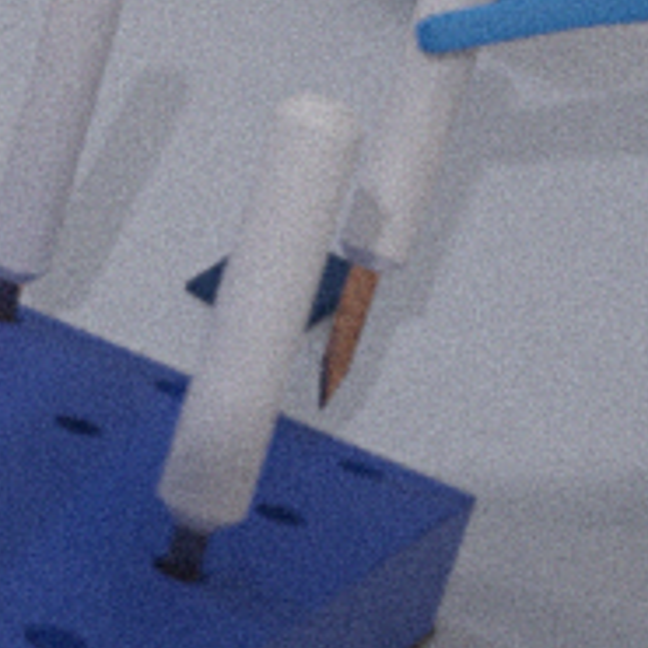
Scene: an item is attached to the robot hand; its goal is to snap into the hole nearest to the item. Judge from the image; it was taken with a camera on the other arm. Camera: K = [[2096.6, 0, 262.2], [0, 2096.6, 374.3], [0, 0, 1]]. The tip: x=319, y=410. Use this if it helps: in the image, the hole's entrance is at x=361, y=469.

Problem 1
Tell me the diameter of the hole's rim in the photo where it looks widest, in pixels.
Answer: 48

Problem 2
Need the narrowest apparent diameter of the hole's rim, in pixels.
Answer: 14

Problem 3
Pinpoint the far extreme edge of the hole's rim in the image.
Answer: x=363, y=462

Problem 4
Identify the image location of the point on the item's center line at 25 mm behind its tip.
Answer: x=387, y=209

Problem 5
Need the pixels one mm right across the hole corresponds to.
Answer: 8.4

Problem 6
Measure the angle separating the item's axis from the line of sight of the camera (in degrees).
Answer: 88

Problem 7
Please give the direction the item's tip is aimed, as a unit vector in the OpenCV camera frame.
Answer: [-0.32, 0.95, 0.03]

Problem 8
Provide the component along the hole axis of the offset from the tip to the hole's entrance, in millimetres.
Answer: 5.8

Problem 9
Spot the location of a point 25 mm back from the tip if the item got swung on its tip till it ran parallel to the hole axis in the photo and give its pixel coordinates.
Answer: x=384, y=211

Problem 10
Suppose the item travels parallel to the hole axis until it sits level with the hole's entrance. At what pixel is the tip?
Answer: x=305, y=455

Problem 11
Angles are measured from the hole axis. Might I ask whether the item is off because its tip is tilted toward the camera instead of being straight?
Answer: Yes

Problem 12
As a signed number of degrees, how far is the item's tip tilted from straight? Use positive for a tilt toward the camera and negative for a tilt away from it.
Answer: +14°

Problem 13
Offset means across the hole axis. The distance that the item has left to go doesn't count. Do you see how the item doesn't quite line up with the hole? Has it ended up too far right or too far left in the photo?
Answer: It's ended up too far left.

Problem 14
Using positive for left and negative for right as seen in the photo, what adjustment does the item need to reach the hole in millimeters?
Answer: -6.8 mm

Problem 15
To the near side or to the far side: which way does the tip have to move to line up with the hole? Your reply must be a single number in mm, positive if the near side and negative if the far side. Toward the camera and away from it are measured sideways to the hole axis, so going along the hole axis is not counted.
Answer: -1.7

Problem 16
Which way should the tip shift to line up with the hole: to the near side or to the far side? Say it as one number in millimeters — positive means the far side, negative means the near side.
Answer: 1.7

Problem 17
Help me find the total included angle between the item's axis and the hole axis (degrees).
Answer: 14
